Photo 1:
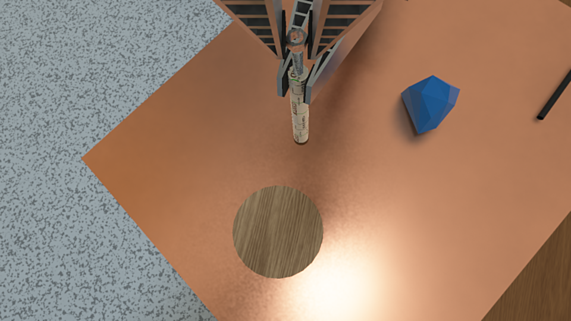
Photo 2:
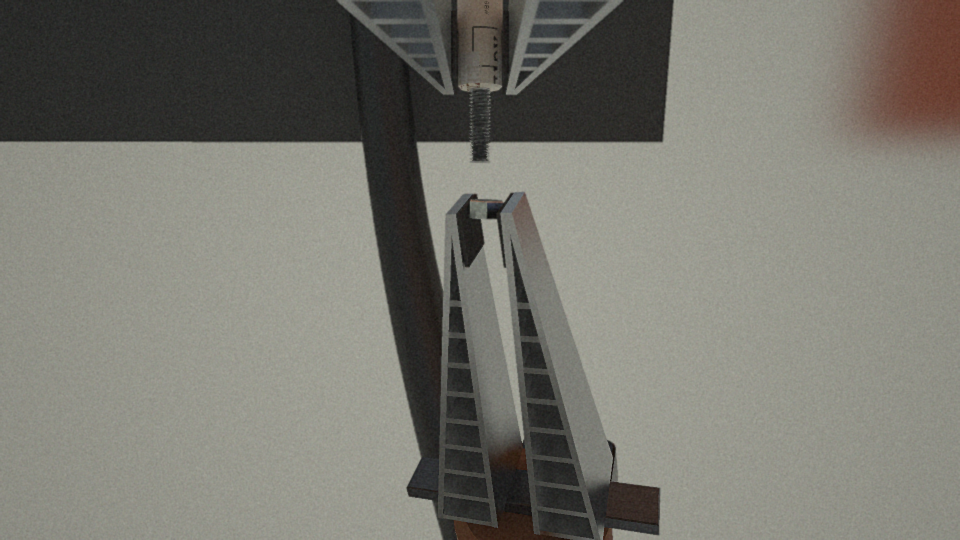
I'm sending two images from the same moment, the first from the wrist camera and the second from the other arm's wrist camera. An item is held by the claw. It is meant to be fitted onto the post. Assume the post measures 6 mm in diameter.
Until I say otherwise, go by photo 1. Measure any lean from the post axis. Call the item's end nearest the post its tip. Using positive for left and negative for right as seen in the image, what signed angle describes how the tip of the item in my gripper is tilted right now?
-3°

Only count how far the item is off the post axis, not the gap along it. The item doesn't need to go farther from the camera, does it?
Yes, it does.

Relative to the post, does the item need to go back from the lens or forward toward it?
Back from the lens, 5.2 mm.

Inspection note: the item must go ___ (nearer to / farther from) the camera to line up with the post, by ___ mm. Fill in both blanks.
Farther from, 5.2 mm
